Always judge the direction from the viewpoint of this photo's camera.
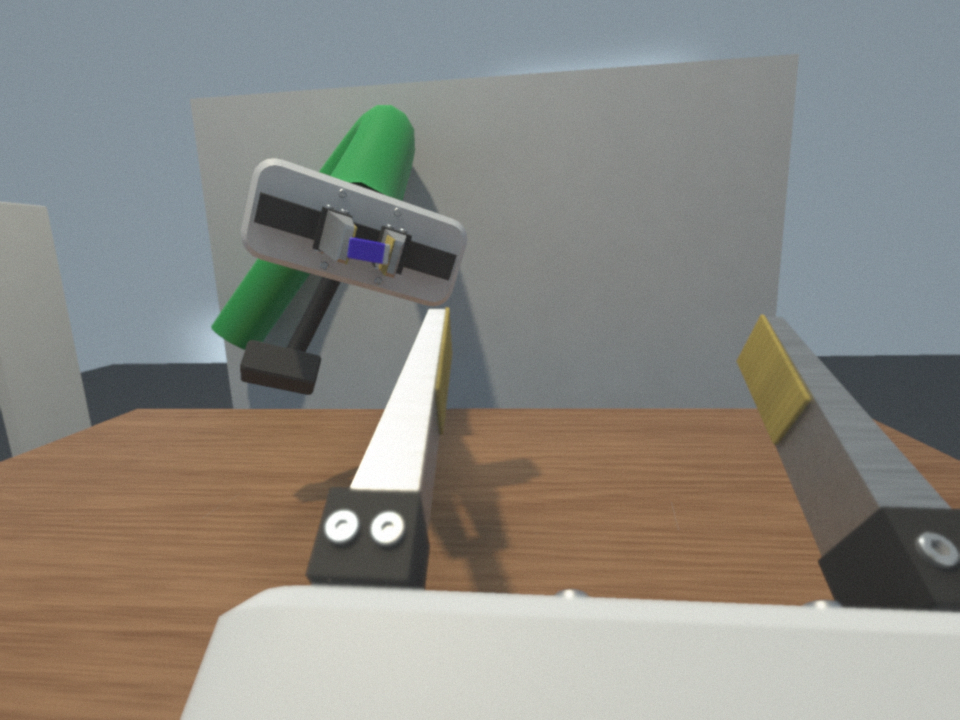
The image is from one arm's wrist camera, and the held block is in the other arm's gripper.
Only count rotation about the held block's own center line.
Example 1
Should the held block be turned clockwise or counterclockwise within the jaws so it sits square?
clockwise
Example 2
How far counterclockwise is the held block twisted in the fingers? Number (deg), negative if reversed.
7
